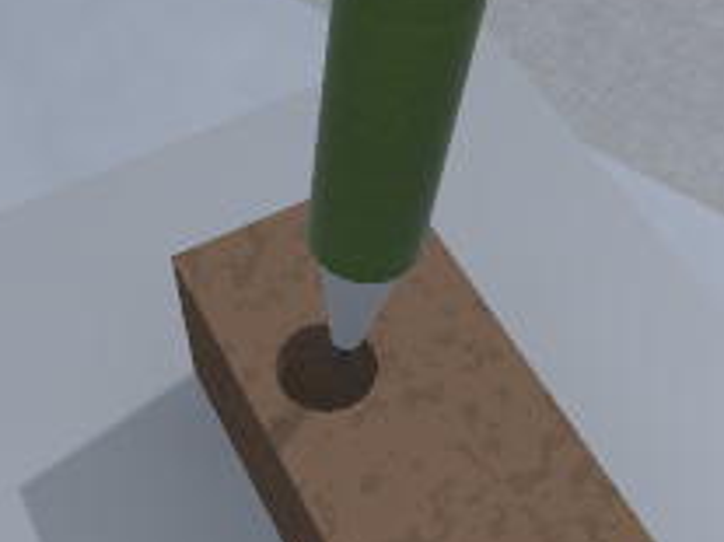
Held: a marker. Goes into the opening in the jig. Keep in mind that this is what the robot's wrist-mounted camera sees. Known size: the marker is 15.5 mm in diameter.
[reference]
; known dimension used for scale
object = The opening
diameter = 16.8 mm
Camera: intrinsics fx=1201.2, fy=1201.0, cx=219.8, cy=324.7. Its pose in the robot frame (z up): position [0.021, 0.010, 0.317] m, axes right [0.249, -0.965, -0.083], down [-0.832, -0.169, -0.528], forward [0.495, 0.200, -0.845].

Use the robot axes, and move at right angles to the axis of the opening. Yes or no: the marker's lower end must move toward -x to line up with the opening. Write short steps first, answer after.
Move to the right ≈ -2.5 mm, along [0.21, -0.98, 0.00]
Move further from the camera ≈ 3.4 mm, along [0.98, 0.21, 0.00]
x: -2.5 × 0.21 + 3.4 × 0.98 = 2.8 mm
So: no
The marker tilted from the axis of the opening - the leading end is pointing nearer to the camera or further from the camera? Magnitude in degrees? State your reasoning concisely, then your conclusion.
If it were straight, the marker would be seen about 30° from end-on
It's seen about 29° from end-on
Its rear end leans 30 - 29 = 1° nearer to the camera, so its leading end points further from the camera
So: 1° further
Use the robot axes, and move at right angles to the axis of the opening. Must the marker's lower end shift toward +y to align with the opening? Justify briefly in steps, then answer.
Move to the right ≈ -2.5 mm, along [0.21, -0.98, 0.00]
Move further from the camera ≈ 3.4 mm, along [0.98, 0.21, 0.00]
y: -2.5 × -0.98 + 3.4 × 0.21 = 3.2 mm
So: yes
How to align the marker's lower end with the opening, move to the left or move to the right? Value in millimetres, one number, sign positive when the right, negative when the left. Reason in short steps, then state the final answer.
Leading end at (341, 364), opening at (325, 366)
Gap along the axis ≈ 6.4 mm
Pushed straight in, it lands at (341, 384)
Its miss has a component of 15.5 px to the right
Scale that way ≈ 6.18 px/mm
Offset = 15.5 / 6.18 = 2.5 mm
So: -2.5
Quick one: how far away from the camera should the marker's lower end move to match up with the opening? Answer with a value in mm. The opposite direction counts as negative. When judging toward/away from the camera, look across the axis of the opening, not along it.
3.4
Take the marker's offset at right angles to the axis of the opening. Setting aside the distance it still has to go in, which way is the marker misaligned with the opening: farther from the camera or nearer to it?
Nearer
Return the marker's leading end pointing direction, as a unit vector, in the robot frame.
[0.00, 0.09, -1.00]
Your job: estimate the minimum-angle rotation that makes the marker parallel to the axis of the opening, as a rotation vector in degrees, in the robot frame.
[-5, 0, 0]
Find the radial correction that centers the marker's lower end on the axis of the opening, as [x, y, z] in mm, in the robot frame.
[2.8, 3.2, 0.0]
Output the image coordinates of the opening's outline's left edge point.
(274, 366)
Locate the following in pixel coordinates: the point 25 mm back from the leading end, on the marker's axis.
(357, 278)
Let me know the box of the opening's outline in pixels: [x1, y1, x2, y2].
[274, 323, 377, 411]
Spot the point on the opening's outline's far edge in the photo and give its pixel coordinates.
(325, 323)
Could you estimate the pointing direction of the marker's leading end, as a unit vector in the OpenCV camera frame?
[0.00, 0.51, 0.86]
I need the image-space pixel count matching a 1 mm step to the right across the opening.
6.1
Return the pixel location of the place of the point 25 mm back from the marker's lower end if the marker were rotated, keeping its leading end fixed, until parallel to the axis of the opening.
(342, 275)
